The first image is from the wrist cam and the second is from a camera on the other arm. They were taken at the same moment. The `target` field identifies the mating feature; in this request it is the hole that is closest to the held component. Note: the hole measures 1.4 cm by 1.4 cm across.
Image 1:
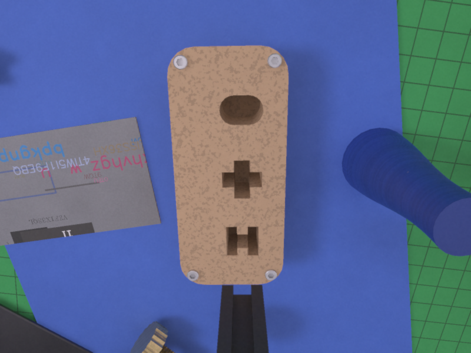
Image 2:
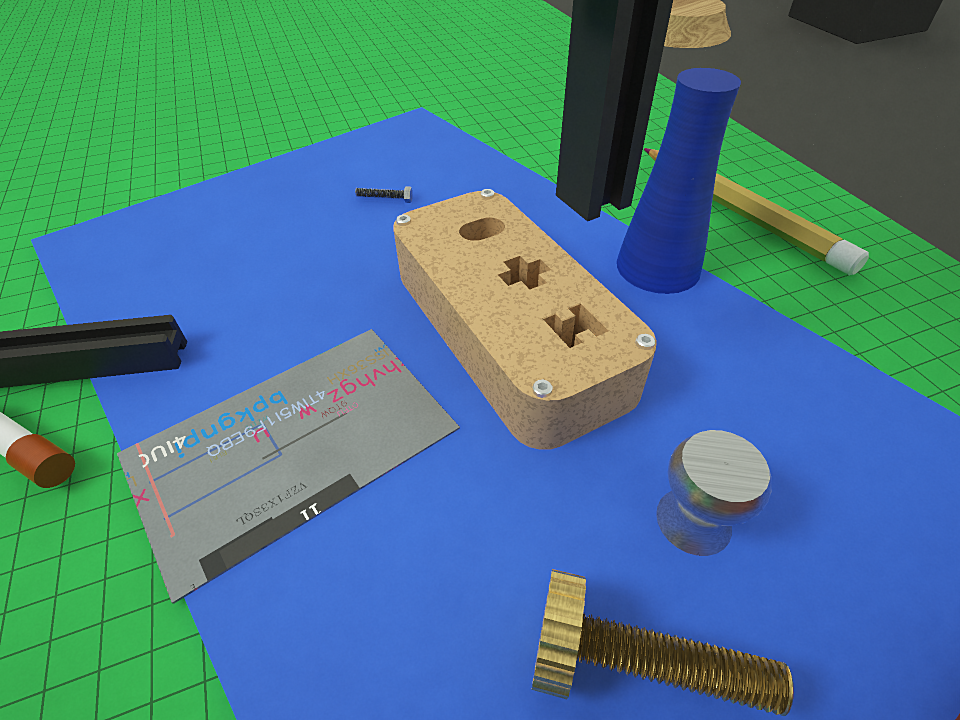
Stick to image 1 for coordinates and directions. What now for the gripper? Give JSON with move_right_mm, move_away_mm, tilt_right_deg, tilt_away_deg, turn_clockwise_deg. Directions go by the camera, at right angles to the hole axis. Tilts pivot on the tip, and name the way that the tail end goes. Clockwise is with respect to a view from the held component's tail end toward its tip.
{"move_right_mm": 0.4, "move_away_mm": 0.0, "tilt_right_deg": 0, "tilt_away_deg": 0, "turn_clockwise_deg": 0}
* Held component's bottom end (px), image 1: (242, 300)
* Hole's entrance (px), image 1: (242, 241)
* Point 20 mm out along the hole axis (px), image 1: (243, 266)
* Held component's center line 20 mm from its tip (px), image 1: (242, 345)
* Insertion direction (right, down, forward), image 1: [0.01, -0.30, 0.95]
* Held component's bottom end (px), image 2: (592, 203)
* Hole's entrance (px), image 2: (575, 324)
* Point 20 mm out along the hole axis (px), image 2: (583, 271)
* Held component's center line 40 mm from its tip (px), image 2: (619, 20)
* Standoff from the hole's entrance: 41.1 mm
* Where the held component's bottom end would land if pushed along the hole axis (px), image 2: (574, 324)
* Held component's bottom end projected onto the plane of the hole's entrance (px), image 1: (241, 241)
